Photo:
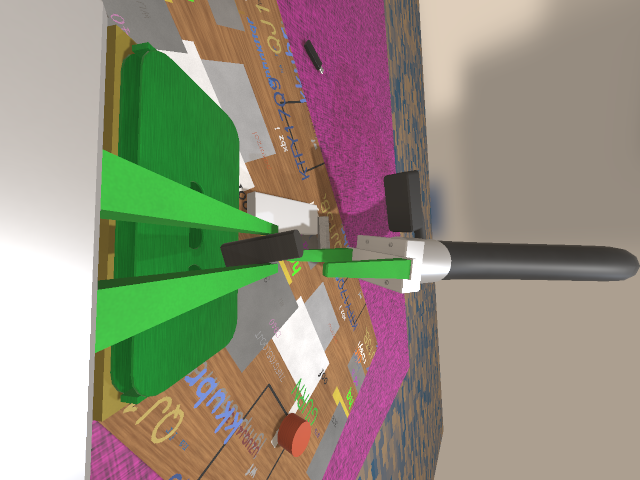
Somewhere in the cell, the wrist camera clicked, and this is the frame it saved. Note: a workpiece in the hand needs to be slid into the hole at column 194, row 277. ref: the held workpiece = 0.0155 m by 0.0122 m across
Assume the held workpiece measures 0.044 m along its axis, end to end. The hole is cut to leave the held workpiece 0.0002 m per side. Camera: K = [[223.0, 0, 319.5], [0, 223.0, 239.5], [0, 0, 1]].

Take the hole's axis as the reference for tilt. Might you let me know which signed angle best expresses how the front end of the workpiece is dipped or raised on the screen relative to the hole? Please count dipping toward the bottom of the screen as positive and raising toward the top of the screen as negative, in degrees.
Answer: +9°
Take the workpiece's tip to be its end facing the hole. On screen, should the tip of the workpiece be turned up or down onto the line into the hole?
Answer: up
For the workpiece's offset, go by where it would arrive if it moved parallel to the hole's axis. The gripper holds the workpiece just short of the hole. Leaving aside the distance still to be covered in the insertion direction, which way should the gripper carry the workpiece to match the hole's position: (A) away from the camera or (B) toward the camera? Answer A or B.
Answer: A
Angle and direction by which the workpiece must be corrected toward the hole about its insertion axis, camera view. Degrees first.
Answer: 14° clockwise
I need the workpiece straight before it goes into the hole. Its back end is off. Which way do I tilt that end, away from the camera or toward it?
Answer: Away from the camera.
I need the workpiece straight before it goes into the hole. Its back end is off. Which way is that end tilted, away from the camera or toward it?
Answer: Toward the camera.
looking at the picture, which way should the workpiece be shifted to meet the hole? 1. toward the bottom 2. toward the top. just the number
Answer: 1
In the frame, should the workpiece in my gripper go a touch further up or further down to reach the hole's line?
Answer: down
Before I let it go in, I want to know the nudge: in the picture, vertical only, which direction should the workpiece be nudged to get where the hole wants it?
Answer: Down
